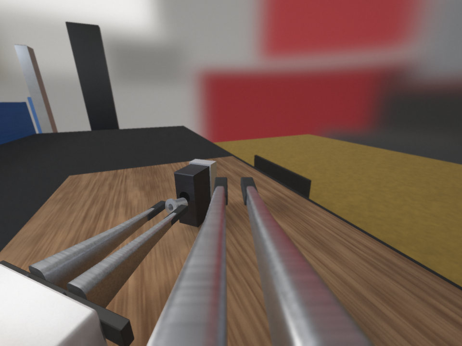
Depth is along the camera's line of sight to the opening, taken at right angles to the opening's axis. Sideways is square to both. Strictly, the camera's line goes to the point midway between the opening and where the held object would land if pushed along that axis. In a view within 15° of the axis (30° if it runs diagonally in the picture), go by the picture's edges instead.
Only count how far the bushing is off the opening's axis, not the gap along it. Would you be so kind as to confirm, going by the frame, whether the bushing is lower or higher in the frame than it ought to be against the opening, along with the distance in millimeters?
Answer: Lower, 5.4 mm
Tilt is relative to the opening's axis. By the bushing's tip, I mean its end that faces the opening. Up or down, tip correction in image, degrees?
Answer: Up 15.5°
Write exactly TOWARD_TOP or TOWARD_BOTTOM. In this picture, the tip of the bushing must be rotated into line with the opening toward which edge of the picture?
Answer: TOWARD_TOP
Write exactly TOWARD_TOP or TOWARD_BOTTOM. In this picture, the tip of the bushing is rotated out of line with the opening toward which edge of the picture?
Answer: TOWARD_BOTTOM
